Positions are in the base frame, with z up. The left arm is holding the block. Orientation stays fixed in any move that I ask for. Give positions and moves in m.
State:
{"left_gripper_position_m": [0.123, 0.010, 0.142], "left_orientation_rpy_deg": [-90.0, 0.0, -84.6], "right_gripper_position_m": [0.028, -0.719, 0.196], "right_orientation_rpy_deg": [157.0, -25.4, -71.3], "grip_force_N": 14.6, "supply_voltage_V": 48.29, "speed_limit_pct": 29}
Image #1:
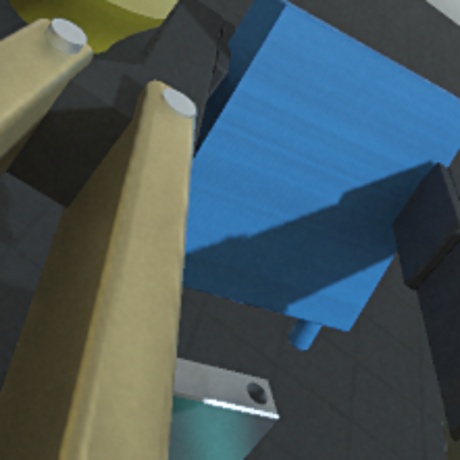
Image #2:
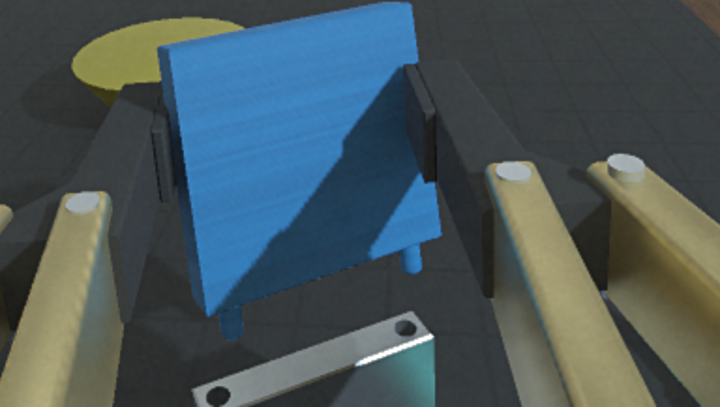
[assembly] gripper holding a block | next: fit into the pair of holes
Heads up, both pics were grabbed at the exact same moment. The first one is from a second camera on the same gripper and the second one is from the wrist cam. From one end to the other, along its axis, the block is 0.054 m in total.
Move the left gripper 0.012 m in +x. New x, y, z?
[0.135, 0.010, 0.142]
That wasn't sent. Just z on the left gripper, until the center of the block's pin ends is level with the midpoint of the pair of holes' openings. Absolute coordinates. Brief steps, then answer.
Now at [0.123, 0.010, 0.142]
Move by [0.000, 0.000, -0.009]
x: 0.123 + 0.000 = 0.123
y: 0.010 + 0.000 = 0.010
z: 0.142 - 0.009 = 0.133
=> [0.123, 0.010, 0.133]
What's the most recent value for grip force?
14.6 N
